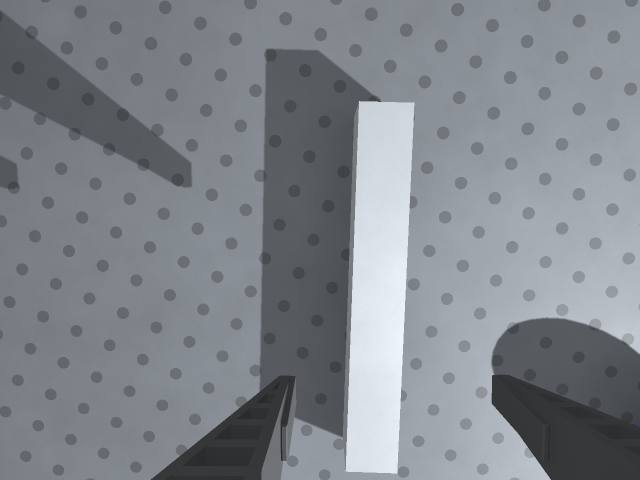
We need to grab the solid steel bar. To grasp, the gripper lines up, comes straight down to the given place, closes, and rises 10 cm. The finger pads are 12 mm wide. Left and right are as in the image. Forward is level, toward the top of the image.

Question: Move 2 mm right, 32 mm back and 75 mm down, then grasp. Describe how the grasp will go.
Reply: It swings in the fingers, since they grip too far from its center of mass.

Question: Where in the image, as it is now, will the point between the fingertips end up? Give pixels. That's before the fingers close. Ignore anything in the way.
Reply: (373, 384)

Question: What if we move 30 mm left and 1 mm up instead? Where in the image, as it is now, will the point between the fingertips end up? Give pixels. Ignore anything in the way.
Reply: (316, 389)

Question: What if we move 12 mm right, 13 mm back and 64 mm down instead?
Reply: (394, 359)

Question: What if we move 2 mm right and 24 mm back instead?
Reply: (397, 448)
